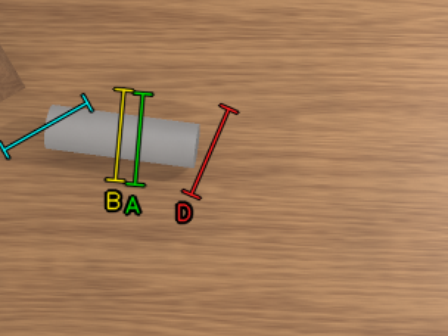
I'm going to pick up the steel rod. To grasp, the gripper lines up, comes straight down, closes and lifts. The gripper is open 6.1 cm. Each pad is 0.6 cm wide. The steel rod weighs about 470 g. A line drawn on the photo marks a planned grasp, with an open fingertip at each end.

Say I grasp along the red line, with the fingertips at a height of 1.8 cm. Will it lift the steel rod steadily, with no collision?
No
